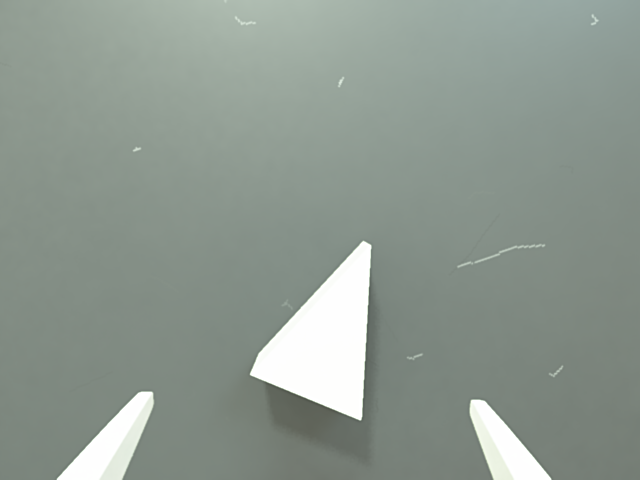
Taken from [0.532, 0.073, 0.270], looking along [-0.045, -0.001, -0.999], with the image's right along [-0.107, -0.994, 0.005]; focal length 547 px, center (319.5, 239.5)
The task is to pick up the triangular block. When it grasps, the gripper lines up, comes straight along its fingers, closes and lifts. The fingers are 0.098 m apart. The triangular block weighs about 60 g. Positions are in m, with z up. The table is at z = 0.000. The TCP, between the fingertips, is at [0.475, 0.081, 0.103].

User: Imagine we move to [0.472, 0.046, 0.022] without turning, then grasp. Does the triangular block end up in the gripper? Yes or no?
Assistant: No

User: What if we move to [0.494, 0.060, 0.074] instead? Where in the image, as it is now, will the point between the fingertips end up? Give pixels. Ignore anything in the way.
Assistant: [363, 316]
